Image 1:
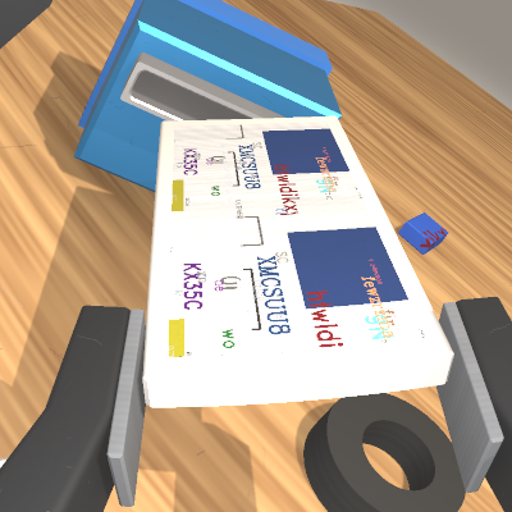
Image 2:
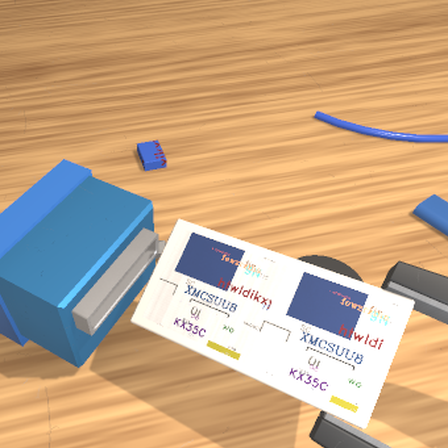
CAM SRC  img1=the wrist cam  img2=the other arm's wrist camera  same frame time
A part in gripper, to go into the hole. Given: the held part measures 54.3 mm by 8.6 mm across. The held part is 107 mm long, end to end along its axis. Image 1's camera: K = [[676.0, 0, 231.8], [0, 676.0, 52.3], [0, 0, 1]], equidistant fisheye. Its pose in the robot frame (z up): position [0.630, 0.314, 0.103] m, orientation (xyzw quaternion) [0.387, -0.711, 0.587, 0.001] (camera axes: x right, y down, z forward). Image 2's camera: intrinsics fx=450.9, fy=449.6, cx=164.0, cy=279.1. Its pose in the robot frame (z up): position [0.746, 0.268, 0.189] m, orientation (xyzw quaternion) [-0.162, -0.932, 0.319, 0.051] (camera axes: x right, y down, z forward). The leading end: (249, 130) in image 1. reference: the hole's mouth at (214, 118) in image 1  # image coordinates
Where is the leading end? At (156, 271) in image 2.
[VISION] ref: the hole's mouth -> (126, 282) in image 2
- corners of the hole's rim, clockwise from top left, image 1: (141, 69), (297, 139), (282, 164), (128, 96)
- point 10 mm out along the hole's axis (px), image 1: (214, 133)
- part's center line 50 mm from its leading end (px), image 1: (267, 217)
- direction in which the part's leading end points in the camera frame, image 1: [-0.06, -0.31, 0.95]
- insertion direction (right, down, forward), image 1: [-0.02, -0.36, 0.93]
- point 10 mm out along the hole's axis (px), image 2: (143, 290)
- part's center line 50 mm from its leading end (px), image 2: (254, 310)
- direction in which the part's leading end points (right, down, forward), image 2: [-0.86, -0.35, 0.36]
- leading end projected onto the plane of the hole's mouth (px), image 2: (135, 261)
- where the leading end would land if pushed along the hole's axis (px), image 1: (248, 113)
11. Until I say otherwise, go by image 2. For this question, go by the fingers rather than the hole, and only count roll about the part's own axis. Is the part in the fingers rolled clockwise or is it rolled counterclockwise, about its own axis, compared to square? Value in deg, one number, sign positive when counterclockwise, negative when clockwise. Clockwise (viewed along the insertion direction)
0
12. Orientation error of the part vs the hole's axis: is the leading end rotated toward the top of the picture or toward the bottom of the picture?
down
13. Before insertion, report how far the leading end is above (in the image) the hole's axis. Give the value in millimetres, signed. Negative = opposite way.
11.1
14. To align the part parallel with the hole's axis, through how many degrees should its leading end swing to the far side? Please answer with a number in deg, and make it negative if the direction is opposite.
-3
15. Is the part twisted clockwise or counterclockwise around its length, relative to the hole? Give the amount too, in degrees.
counterclockwise, 27°
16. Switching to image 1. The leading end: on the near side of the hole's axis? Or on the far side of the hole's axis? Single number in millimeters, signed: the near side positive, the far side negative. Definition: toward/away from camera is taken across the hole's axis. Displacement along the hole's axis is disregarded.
1.3
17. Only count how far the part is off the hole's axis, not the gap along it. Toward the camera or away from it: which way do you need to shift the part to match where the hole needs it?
Away
